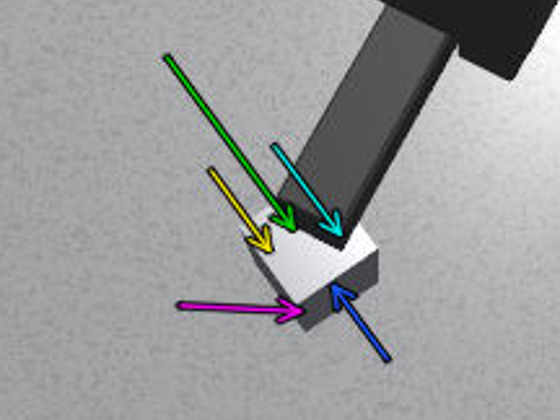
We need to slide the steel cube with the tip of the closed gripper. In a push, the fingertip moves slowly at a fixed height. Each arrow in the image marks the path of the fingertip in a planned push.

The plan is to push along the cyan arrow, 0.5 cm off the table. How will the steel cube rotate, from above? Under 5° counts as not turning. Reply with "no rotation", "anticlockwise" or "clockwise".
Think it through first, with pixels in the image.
The push goes from (274, 146) to (340, 234).
In the image, it goes mostly down.
The center of mass is at (312, 256). Projected to the push's height, it's at (314, 264).
The push's line passes right of the center of mass.
Pushing down, right of the center of mass, turns it clockwise.
Answer: clockwise
